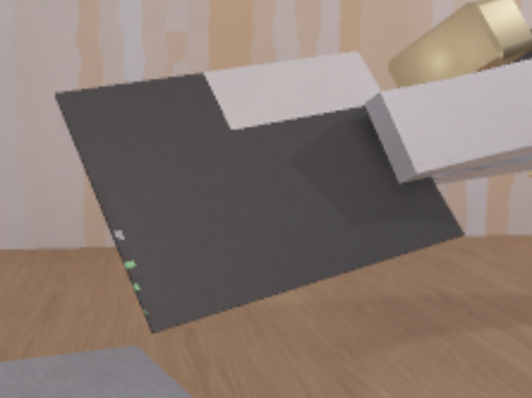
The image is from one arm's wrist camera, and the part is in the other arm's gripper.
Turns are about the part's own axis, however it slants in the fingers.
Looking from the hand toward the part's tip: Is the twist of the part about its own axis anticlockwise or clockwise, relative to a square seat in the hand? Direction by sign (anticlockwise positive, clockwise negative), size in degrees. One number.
-6
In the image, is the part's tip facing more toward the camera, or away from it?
toward
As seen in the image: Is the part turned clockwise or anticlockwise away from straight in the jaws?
anticlockwise
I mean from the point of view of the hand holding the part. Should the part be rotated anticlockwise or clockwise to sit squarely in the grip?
anticlockwise
